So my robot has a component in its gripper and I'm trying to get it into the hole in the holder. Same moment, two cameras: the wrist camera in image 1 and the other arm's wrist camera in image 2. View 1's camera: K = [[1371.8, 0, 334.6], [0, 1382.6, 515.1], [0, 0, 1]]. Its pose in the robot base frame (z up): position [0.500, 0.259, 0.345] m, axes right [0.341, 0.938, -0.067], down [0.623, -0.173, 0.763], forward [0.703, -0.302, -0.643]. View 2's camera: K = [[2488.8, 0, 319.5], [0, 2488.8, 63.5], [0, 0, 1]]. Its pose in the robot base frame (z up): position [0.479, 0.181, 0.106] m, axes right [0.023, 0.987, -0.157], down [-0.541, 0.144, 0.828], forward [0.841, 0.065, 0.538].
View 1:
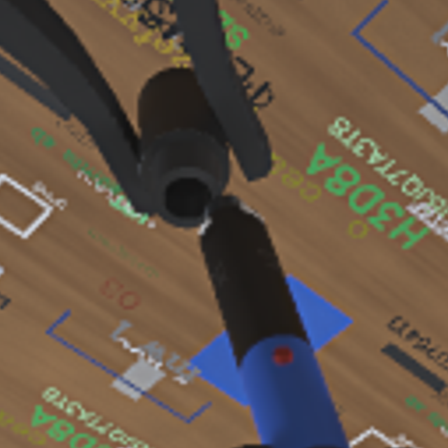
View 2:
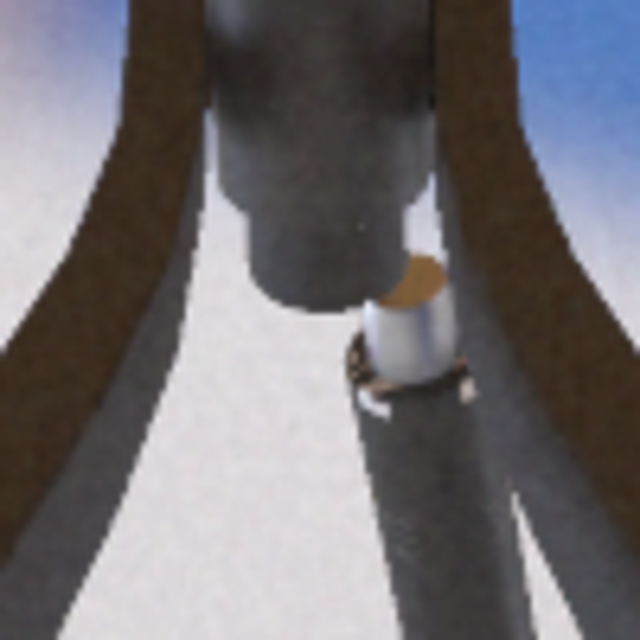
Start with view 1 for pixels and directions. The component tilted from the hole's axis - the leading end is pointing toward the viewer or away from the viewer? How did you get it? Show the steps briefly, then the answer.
If it were straight, the component would be seen about 34° from end-on
It's seen about 33° from end-on
Its rear end leans 34 - 33 = 1° toward the viewer, so its leading end points away from the viewer
=> Away
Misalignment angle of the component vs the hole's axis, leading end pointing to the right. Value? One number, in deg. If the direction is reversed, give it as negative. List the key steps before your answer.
Leading end at (224, 212)
30 mm back along its center line: (270, 345)
If it were straight, that would be at (239, 356)
The difference has a component of 32.0 px to the right
At about 8.48 px/mm, that's 32.0 / 8.48 = 3.8 mm
Its rear end leans asin(3.8 / 30) = 7° that way, so its leading end points to the left
=> -7
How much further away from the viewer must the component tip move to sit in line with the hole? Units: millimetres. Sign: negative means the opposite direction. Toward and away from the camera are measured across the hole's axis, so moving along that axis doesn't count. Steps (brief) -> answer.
View 1: leading end at (224, 212), hole at (187, 198)
View 2: leading end at (401, 280), hole at (328, 263)
Let g be the gap along the axis, d the offset away from view 1's camera, and s the offset to the right in view 1
s ≈ 4.8 mm
In view 1 it looks 2.0 mm out along the axis: 0.54 g + 0.84 d - 0.02 s = 2.0
In view 2 it looks 1.2 mm out along the axis: 0.8 g - 0.58 d - 0.18 s = 1.2
Solving: g = 3.0 mm, d = 0.6 mm
=> -0.6
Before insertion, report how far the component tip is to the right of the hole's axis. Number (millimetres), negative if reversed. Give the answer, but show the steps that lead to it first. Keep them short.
Leading end at (224, 212), hole at (187, 198)
Gap along the axis ≈ 3.0 mm
Pushed straight in, it lands at (223, 199)
Its miss has a component of 35.7 px to the right
Scale that way ≈ 7.46 px/mm
Offset = 35.7 / 7.46 = 4.8 mm
=> 4.8
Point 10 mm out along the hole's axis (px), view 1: (190, 241)
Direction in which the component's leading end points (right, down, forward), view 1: [-0.24, -0.67, 0.70]
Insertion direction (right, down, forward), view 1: [-0.11, -0.72, 0.69]
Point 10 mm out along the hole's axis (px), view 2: (333, 393)
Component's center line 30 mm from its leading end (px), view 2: (467, 628)
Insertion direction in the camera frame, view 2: [-0.04, -0.84, -0.54]
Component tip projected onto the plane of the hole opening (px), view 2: (400, 240)
